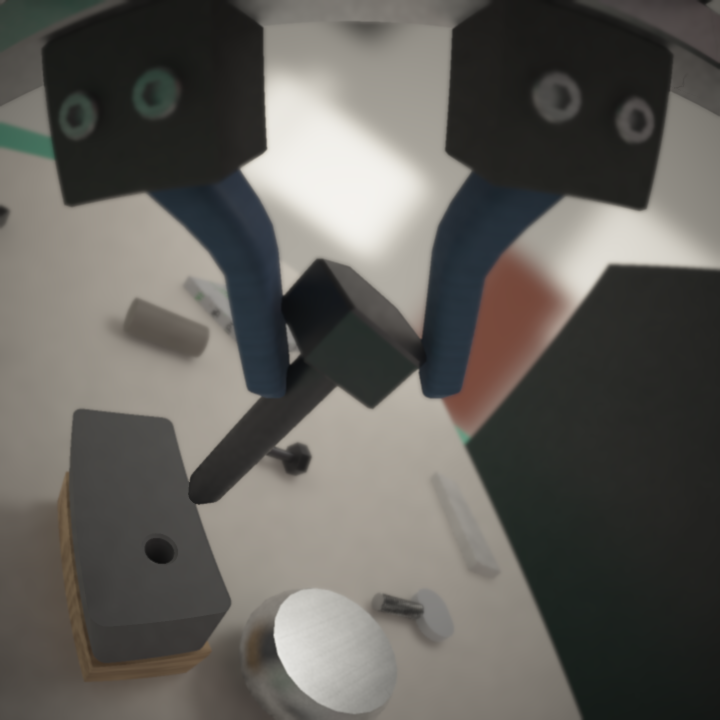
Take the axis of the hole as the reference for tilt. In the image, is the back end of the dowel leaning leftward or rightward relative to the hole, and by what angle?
Rightward, 13.7°

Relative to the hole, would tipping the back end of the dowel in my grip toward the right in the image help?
No

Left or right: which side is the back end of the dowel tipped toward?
Right

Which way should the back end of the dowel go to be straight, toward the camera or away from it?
Away from the camera, by 3.5°.

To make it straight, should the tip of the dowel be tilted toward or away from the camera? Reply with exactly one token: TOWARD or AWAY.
TOWARD

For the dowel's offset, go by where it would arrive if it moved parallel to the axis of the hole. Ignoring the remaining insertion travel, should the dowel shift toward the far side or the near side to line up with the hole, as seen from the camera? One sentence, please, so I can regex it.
It should shift toward the far side.

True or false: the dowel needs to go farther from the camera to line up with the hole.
True

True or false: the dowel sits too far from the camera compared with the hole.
False

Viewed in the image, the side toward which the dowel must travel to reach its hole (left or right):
Left
